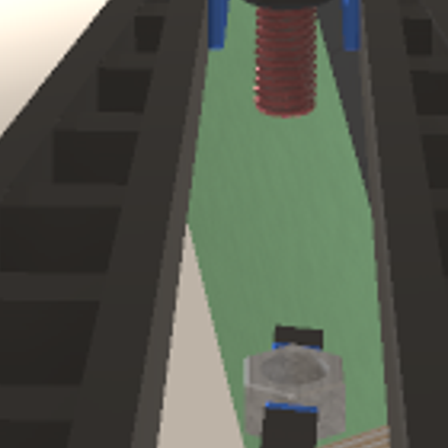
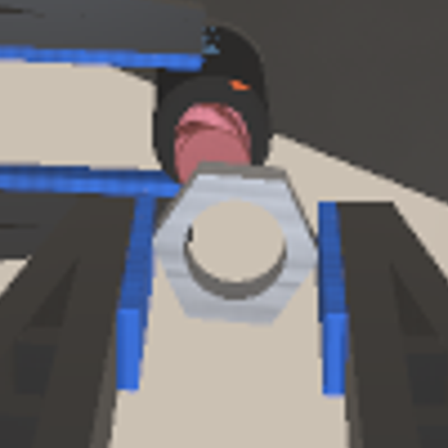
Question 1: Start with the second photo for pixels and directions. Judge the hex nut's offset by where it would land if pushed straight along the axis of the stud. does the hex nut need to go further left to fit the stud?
yes
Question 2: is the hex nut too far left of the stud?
no
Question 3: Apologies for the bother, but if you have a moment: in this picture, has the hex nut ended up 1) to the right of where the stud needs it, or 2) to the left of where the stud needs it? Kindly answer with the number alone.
1
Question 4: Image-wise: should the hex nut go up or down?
Down
